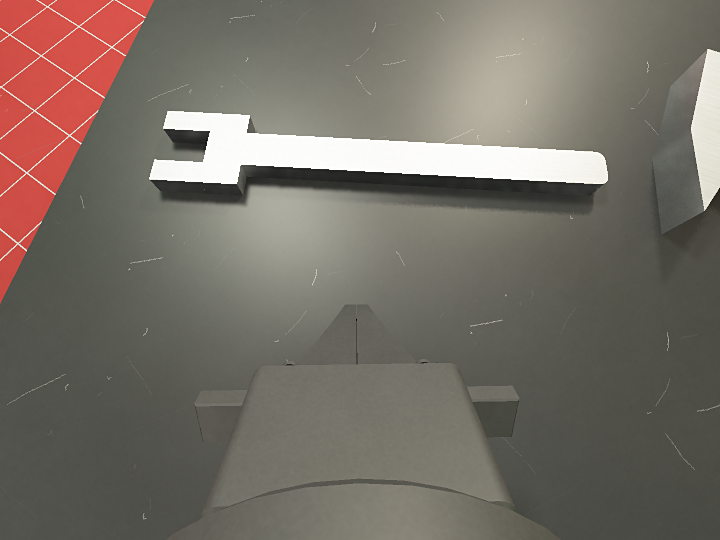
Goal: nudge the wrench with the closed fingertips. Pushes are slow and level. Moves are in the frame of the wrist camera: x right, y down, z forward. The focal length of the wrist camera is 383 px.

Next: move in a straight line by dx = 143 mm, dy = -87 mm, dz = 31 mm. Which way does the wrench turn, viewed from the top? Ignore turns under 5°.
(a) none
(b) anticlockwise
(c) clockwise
b

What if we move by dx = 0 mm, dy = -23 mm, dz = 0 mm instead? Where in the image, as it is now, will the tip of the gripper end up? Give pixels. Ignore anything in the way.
[356, 256]
